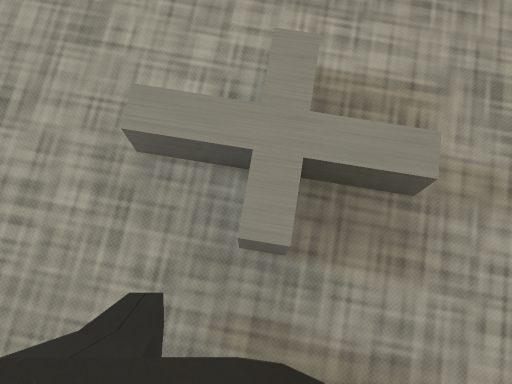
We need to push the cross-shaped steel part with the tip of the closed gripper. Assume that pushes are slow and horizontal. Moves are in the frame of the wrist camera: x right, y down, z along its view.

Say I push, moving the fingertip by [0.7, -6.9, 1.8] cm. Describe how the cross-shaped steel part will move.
It slides, and turns clockwise by about 20° (seen from above).
